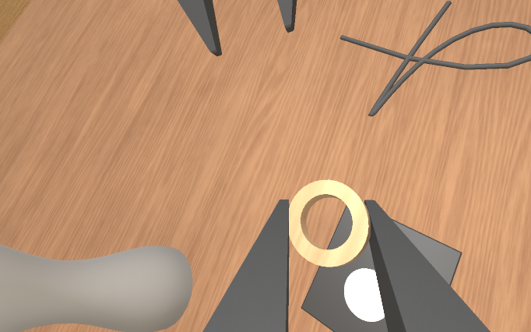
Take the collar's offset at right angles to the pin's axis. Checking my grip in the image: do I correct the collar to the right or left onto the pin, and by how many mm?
Right, 7.7 mm
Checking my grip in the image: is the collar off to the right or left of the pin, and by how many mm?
Left, 7.7 mm
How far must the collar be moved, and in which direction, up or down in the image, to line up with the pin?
27.7 mm down
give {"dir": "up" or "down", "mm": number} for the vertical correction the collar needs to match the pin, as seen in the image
{"dir": "down", "mm": 27.7}
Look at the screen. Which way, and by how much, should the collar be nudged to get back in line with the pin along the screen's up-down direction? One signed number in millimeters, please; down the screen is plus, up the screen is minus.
+27.7 mm
